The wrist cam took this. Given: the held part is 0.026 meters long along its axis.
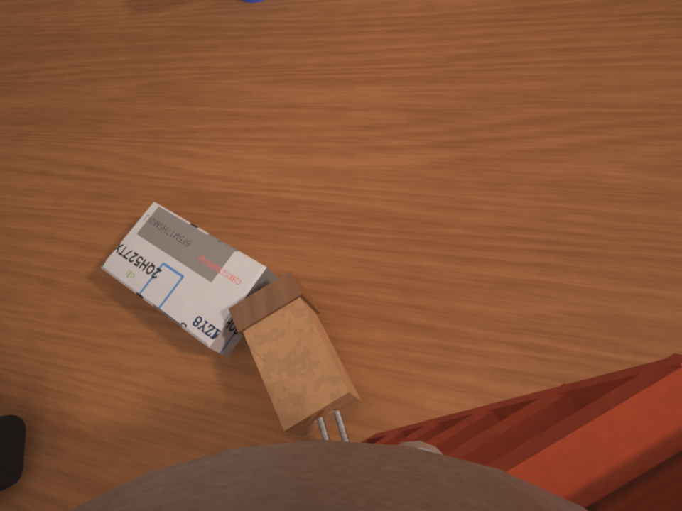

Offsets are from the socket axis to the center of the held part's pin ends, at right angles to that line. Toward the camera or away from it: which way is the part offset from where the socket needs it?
Toward
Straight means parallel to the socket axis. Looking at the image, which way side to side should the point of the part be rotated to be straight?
Left
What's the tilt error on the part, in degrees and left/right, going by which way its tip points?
9° right
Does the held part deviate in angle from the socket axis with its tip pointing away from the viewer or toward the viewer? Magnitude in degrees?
toward, 3 deg
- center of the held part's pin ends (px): (328, 415)
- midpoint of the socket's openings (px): (324, 415)
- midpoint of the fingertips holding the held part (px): (346, 475)
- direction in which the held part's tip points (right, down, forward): [-0.31, -0.82, 0.48]
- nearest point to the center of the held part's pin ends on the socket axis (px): (329, 424)
